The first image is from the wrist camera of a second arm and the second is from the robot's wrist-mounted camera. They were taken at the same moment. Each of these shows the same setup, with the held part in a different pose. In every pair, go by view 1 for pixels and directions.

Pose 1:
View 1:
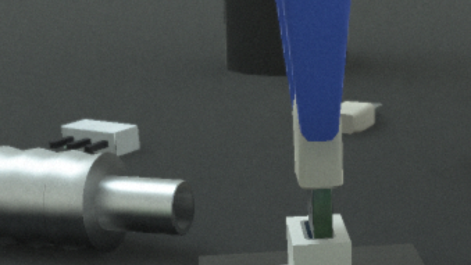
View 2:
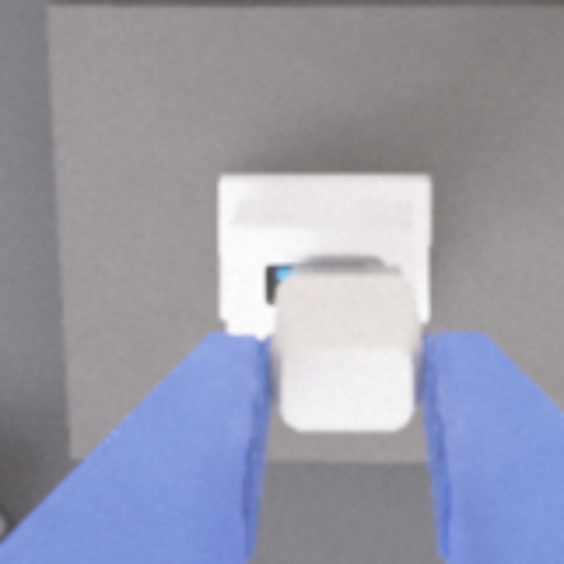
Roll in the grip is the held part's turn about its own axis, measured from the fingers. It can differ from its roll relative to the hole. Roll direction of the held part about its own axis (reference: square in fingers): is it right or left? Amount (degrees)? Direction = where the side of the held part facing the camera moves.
0.0°
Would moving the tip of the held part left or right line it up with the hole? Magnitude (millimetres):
Left, 0.7 mm
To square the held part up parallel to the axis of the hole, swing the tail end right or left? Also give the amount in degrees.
0.0°
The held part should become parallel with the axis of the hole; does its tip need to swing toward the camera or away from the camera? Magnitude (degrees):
Toward, 1.2°
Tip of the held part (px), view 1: (320, 230)
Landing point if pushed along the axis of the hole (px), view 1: (320, 233)

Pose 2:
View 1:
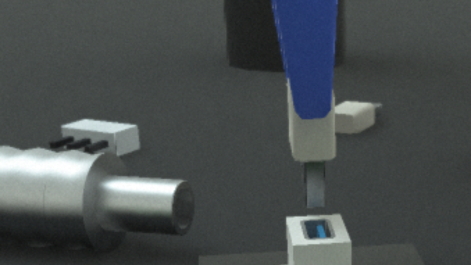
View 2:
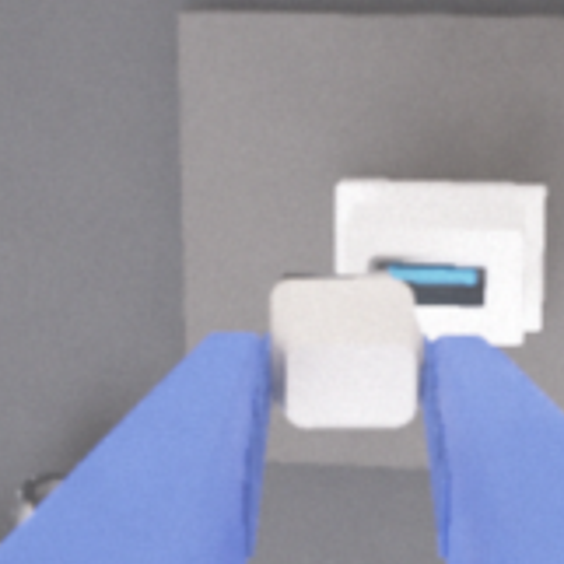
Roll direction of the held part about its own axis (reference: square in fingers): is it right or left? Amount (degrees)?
Left, 0.2°
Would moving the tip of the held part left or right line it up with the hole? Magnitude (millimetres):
Right, 0.7 mm
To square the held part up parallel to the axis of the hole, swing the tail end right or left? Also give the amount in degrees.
Left, 0.5°
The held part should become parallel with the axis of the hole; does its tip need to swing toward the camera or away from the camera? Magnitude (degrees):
Toward, 9.9°
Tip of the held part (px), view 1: (313, 196)
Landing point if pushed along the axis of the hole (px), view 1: (314, 215)

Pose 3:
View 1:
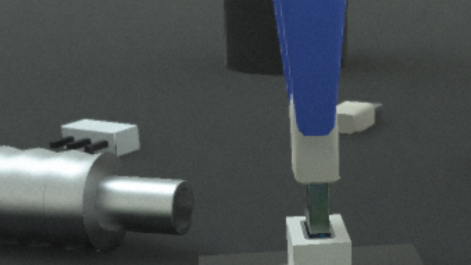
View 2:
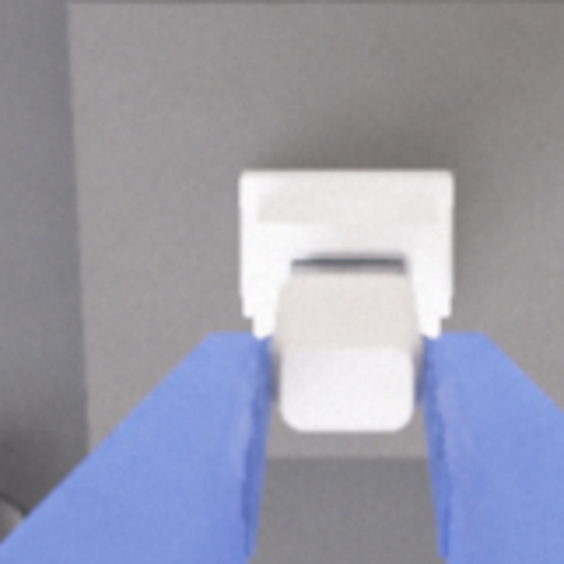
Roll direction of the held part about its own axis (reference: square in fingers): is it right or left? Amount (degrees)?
0.0°
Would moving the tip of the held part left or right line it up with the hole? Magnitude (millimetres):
0.0 mm
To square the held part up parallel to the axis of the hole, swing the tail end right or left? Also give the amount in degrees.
0.0°
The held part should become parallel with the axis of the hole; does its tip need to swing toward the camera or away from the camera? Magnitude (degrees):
0.0°
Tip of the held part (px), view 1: (317, 226)
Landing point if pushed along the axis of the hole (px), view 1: (317, 229)

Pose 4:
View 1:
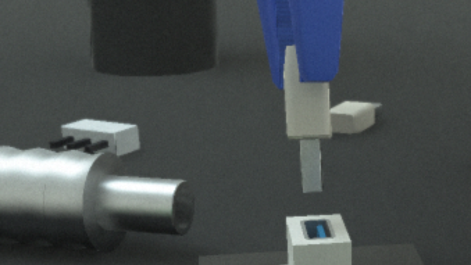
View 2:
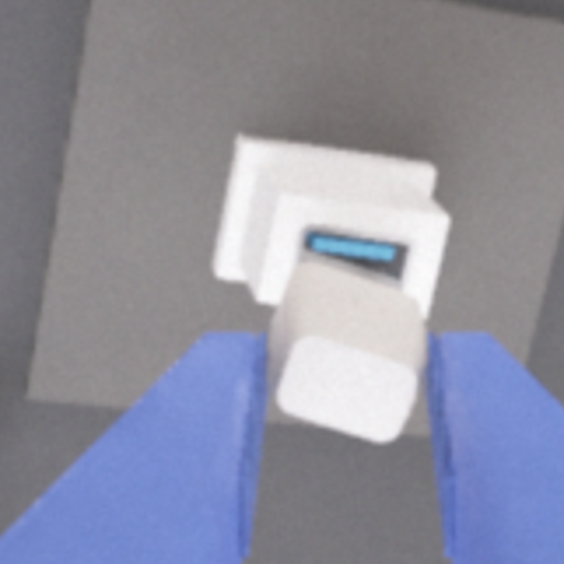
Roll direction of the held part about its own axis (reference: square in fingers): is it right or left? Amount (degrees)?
Left, 18.9°
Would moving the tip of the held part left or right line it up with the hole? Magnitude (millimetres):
Right, 0.7 mm
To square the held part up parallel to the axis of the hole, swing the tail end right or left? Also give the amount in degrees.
Right, 1.2°
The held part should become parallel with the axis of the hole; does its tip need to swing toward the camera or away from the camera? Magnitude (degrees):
Away, 14.6°
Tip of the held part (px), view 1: (313, 191)
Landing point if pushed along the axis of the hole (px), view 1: (314, 225)

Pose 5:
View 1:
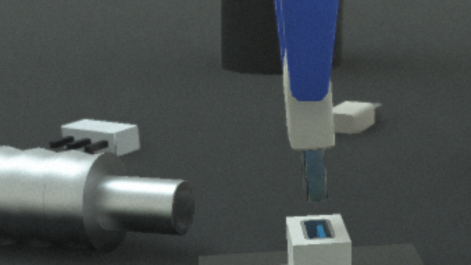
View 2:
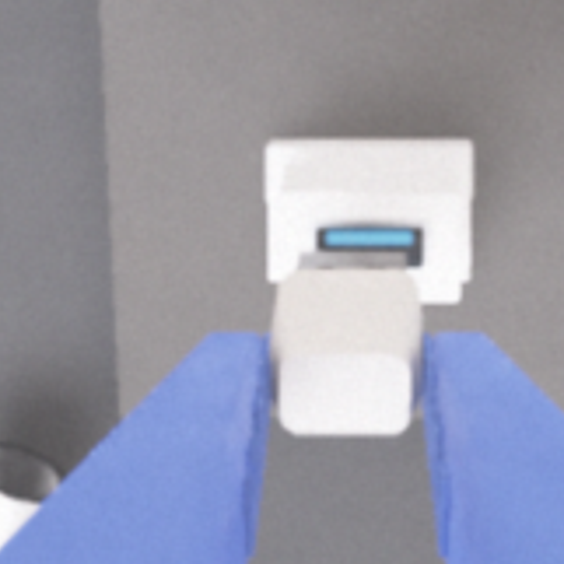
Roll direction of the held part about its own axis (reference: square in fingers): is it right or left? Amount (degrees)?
0.0°
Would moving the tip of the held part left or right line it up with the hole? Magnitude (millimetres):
Right, 0.2 mm
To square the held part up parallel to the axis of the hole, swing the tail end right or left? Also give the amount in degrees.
Right, 2.2°
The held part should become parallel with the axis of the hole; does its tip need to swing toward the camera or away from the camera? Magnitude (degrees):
Away, 0.5°
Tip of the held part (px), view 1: (315, 194)
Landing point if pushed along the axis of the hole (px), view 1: (316, 226)
